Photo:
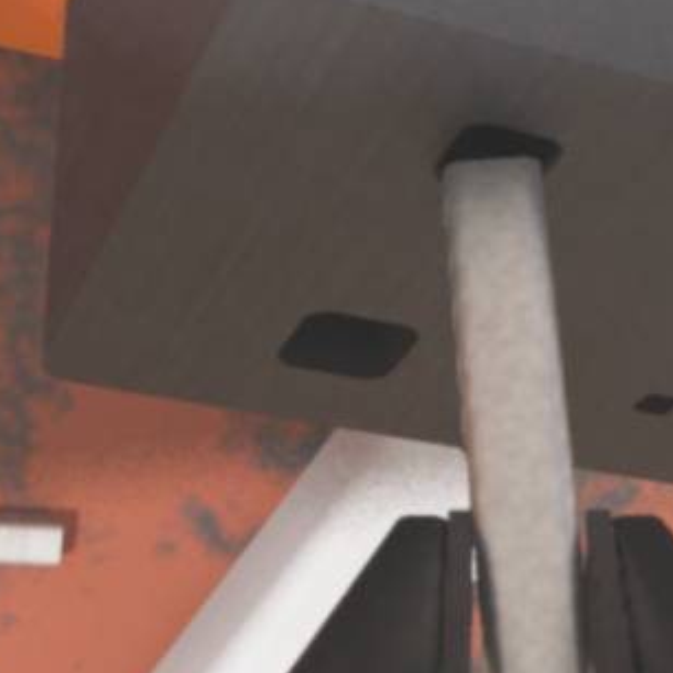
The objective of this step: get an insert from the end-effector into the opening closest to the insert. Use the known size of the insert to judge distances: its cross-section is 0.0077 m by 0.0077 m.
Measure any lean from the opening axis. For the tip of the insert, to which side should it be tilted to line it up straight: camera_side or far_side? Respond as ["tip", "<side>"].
["tip", "far_side"]

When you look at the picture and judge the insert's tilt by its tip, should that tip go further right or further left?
The tip should go further right.

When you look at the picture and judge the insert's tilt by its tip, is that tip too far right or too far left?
The tip is too far left.

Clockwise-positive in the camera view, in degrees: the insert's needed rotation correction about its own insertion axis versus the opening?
25°

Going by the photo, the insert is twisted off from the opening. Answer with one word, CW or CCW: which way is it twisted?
CCW

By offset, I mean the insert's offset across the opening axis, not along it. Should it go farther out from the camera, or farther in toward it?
Farther in toward the camera, 1.0 mm.
